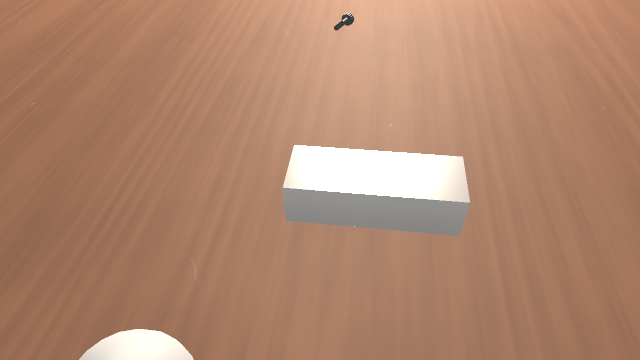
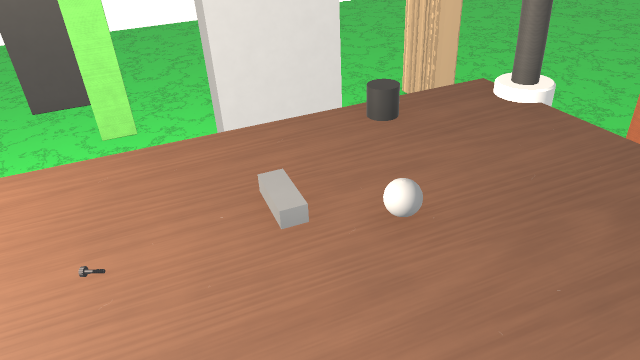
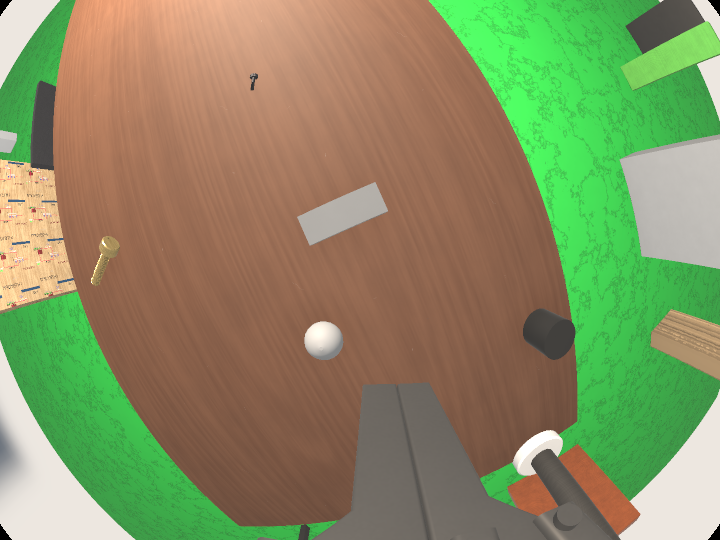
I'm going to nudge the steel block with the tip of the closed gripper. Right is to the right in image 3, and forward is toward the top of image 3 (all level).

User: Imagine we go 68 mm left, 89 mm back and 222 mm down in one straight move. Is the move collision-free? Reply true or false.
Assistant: false
